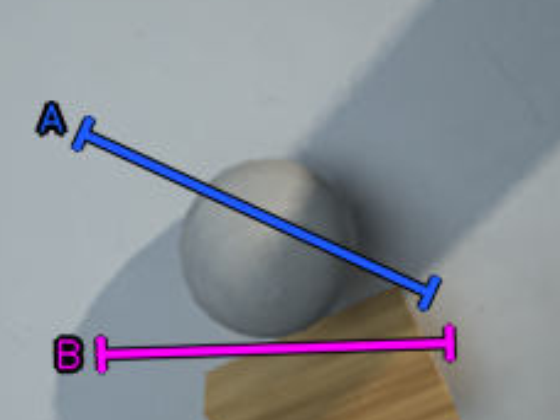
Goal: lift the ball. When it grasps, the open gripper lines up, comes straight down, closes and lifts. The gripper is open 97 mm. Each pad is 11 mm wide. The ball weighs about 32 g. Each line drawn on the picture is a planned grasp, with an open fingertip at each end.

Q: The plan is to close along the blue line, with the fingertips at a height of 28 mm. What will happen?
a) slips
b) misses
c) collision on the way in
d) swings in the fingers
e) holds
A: e
